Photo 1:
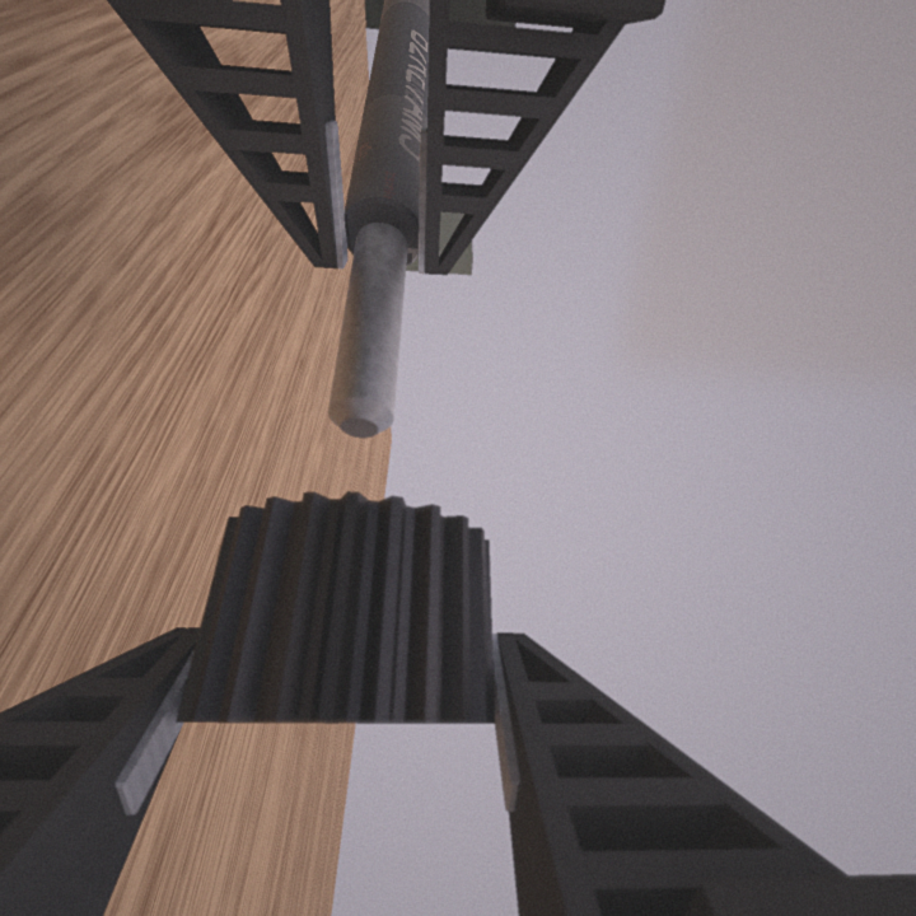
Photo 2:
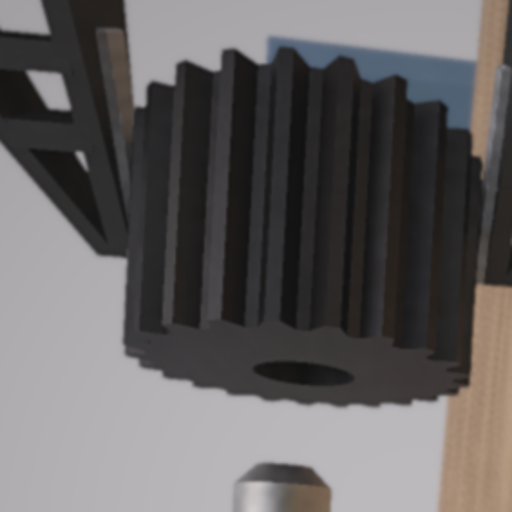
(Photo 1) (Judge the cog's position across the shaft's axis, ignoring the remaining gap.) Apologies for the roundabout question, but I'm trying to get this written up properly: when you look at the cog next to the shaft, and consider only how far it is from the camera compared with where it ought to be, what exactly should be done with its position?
Move it closer to the camera
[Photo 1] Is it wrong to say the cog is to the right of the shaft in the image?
No
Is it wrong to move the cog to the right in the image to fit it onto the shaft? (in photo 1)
Yes
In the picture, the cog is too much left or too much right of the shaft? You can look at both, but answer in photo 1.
Too much right
